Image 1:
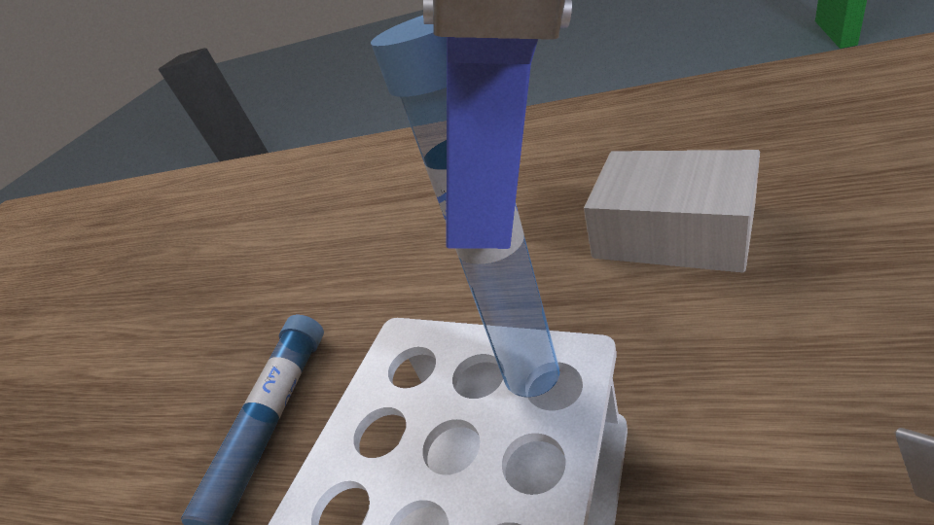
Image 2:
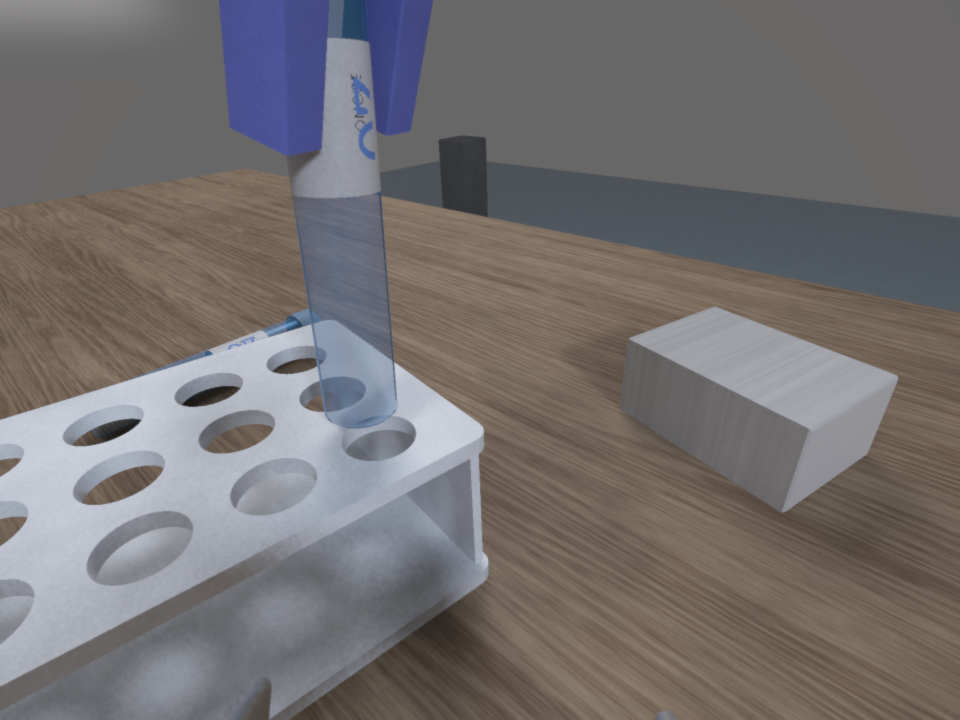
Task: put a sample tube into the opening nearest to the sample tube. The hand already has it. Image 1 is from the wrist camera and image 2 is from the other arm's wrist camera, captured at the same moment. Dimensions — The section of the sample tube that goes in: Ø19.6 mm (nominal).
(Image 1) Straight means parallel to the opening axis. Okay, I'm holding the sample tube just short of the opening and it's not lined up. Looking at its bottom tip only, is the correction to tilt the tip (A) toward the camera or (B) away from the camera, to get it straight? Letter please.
B
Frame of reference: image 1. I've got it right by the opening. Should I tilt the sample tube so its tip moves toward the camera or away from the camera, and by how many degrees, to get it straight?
Tip away from the camera, 4°
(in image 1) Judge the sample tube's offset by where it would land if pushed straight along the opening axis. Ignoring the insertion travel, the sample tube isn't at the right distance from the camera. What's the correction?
Bring it closer to the camera.
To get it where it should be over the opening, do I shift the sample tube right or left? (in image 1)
right
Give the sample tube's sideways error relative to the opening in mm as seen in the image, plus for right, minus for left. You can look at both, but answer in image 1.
-6.2 mm
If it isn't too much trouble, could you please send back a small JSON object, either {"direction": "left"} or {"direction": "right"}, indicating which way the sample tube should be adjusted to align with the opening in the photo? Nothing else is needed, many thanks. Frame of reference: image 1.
{"direction": "right"}
